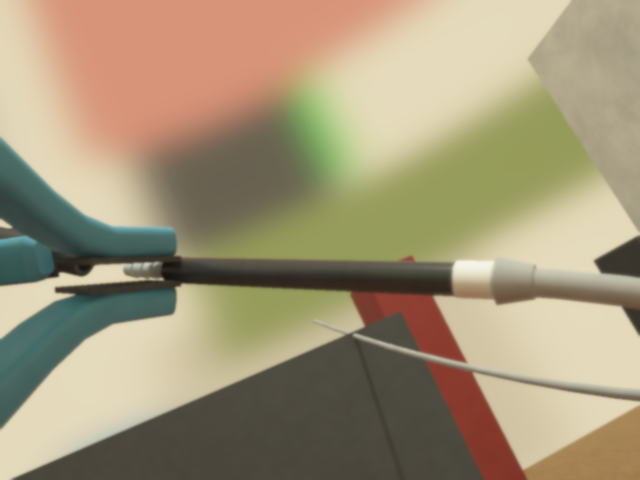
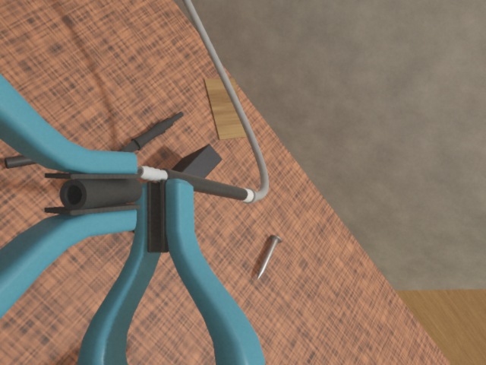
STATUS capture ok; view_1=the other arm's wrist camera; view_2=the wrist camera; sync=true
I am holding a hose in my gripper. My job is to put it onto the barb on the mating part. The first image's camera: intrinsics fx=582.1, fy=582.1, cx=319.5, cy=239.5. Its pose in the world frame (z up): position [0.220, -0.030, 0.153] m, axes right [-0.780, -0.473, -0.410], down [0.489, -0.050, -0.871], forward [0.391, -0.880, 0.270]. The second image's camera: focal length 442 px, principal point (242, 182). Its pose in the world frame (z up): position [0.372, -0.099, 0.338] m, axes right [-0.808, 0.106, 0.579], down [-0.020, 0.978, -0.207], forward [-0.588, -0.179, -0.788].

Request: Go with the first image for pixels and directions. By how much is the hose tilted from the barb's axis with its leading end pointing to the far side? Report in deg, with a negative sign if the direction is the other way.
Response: 10
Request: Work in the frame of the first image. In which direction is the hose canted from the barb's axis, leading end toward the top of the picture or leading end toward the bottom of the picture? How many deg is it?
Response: 9° down
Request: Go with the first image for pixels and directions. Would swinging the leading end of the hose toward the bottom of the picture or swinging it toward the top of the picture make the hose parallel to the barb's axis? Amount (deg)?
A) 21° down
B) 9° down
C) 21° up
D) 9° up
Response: D
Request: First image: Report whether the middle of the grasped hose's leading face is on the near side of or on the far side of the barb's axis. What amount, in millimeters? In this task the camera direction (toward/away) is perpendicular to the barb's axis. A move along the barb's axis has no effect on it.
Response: 7.2 mm to the near side
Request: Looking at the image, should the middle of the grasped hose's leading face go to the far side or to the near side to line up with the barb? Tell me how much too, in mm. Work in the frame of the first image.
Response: 7.2 mm to the far side
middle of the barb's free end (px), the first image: (128, 268)
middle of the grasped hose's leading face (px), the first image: (85, 261)
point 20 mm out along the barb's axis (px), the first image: (72, 267)
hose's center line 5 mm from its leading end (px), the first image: (68, 257)
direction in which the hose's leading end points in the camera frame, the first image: [0.93, 0.17, -0.32]
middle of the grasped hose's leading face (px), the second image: (131, 189)
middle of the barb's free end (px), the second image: (139, 171)
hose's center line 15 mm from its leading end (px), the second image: (105, 192)
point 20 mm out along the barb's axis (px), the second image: (95, 161)
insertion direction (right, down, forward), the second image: [0.42, 0.12, 0.90]
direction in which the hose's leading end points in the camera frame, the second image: [0.25, -0.02, 0.97]
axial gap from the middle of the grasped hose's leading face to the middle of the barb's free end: 6.6 mm
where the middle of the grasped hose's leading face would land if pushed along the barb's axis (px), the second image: (144, 192)
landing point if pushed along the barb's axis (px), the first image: (105, 261)
